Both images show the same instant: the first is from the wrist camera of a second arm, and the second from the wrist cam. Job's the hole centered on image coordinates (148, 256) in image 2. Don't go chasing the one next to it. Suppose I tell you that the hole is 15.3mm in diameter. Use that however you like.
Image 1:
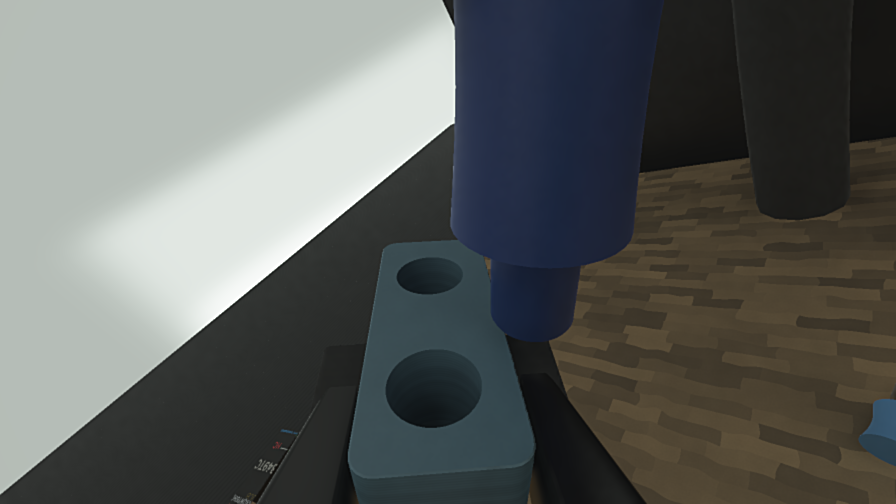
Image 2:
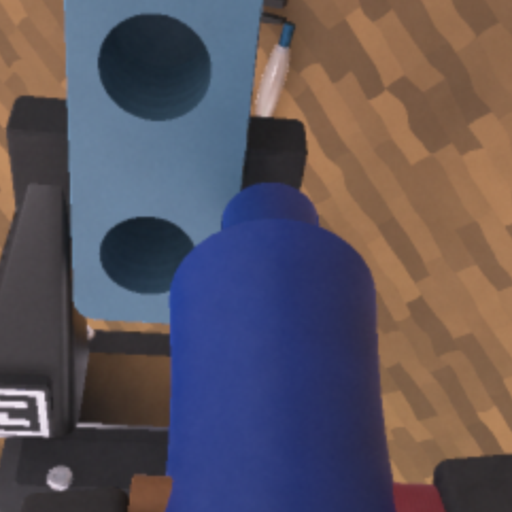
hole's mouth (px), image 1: (433, 384)
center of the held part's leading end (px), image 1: (530, 314)
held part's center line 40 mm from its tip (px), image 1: (548, 73)
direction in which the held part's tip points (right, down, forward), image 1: [0.05, 0.86, 0.51]
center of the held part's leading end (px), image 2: (270, 222)
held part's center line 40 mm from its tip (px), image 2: (277, 424)
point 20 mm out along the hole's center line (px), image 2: (138, 340)
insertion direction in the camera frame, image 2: [-0.06, -0.61, 0.79]
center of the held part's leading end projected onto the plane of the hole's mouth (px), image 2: (268, 207)
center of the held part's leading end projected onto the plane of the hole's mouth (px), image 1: (529, 330)
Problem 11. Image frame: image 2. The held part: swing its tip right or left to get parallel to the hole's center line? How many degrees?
left, 2 degrees
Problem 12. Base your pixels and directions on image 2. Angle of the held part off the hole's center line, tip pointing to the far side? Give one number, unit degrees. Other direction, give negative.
-1
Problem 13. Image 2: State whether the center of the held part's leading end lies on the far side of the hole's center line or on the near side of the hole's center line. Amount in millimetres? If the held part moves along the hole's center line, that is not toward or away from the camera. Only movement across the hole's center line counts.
near side, 9.6 mm
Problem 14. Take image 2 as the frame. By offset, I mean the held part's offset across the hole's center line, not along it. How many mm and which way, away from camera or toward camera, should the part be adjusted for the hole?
9.6 mm away from the camera.
